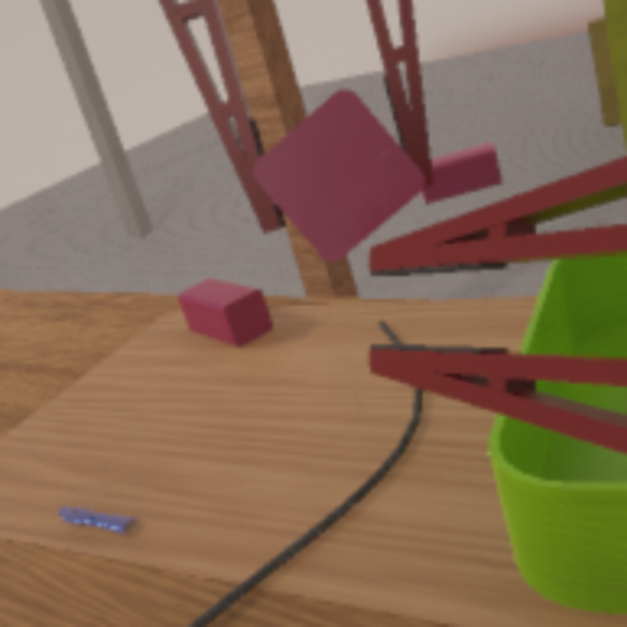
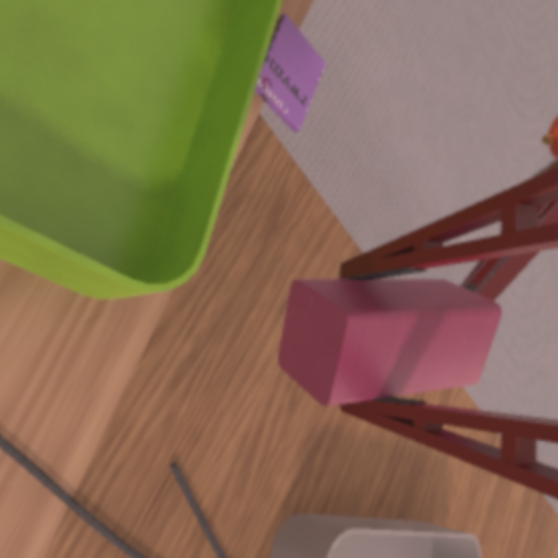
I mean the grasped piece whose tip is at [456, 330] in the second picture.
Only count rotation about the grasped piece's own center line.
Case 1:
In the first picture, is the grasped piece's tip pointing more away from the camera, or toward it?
toward
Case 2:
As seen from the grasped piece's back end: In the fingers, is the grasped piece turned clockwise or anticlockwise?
clockwise
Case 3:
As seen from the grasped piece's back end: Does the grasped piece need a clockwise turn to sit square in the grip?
no
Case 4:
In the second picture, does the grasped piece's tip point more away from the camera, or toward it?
away
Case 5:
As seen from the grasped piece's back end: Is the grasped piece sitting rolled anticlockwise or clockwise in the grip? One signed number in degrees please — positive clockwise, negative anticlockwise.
24
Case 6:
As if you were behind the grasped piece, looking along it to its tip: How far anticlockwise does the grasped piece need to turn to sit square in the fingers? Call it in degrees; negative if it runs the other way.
24
